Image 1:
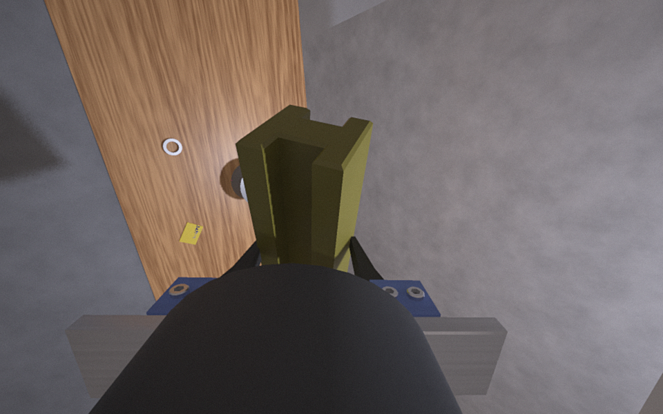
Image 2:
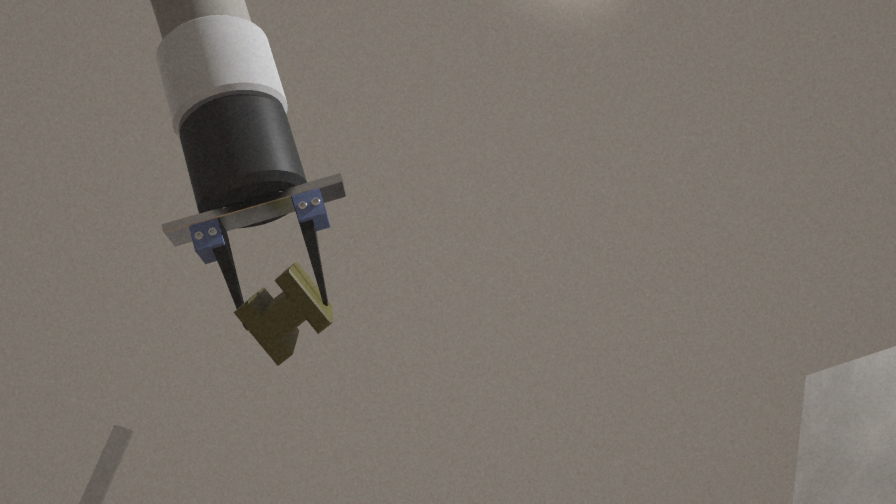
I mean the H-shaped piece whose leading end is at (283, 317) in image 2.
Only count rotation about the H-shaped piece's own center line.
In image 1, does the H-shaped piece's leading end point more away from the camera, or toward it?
away
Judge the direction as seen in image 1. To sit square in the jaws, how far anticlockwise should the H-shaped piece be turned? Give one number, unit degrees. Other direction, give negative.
21
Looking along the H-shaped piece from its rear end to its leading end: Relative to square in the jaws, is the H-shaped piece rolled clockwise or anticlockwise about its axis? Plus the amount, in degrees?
clockwise, 21°
